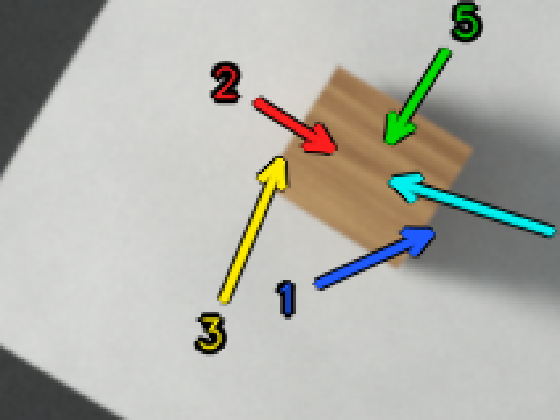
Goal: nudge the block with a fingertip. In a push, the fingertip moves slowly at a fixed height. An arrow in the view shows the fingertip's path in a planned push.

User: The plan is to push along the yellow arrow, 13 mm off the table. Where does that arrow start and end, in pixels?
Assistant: From (224, 299) to (279, 162)

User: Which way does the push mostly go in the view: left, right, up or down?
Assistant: up

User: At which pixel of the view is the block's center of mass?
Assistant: (368, 170)

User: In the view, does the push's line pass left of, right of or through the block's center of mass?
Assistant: Left of it

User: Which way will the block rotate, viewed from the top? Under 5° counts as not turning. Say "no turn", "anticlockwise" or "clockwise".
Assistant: clockwise
